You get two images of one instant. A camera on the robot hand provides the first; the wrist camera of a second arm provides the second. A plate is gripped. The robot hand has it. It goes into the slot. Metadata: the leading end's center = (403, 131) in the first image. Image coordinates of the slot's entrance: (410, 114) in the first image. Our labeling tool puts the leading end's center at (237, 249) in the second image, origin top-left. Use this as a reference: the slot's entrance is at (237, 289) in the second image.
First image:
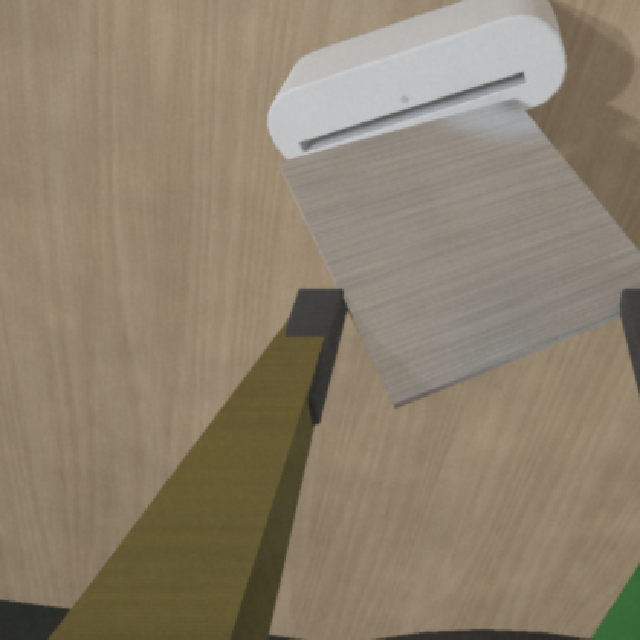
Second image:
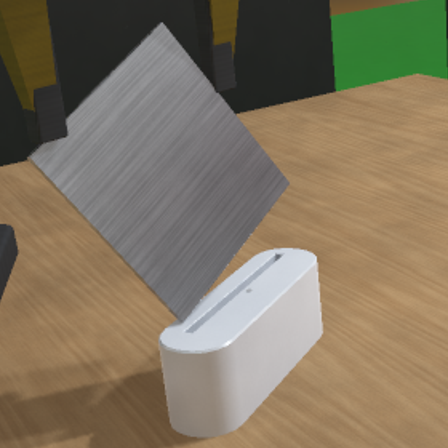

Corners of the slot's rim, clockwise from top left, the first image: (299, 143), (523, 72), (527, 83), (304, 153)
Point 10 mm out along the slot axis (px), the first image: (407, 128)
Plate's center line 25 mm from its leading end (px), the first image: (441, 191)
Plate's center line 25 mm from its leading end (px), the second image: (195, 199)
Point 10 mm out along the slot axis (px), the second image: (234, 264)
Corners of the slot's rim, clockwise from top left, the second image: (183, 331), (275, 253), (283, 254), (192, 332)
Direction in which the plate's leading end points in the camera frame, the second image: [0.57, 0.71, 0.40]
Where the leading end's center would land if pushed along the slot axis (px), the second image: (242, 290)
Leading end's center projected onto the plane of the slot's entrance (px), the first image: (407, 107)
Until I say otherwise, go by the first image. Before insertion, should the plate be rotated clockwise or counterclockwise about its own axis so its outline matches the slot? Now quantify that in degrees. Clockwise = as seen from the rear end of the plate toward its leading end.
18 deg counterclockwise
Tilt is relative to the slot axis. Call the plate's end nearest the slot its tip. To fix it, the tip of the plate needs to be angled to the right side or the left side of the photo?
It needs to be angled to the right side.
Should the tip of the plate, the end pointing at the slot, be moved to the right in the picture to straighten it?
Yes
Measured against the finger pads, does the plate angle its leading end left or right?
Left
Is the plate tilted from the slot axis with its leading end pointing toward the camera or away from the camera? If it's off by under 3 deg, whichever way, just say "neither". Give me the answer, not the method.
Toward
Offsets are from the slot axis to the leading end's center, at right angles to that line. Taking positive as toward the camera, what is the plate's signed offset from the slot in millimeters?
+1.7 mm
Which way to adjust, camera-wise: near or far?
Far.
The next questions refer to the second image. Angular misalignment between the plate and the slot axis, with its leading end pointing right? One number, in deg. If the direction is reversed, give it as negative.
31
